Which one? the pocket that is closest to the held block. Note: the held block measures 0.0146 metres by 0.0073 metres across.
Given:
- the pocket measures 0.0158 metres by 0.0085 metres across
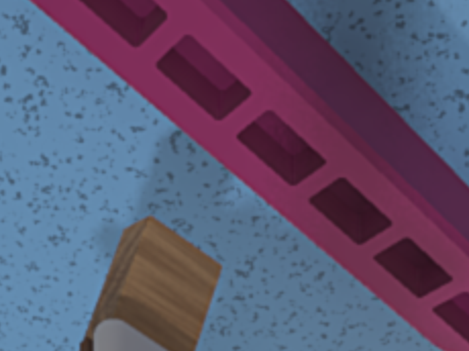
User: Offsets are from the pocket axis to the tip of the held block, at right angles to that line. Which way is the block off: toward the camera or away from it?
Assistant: Away from the camera, 3.5 mm.

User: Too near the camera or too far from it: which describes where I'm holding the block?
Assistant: Too far from it.

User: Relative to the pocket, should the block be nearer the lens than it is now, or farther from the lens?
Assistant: Nearer

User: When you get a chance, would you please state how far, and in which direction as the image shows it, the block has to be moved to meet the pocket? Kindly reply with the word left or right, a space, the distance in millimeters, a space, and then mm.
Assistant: right 0.8 mm

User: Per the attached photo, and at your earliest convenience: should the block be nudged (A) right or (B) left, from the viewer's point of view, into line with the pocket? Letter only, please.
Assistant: A

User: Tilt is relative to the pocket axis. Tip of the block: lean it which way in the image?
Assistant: Left

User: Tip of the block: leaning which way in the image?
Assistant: Right

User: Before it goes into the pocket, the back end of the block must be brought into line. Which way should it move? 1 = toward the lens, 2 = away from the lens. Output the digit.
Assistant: 1

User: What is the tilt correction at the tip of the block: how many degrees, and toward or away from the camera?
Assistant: 16° away from the camera

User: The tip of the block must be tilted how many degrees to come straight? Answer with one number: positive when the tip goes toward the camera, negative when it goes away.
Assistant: -16°
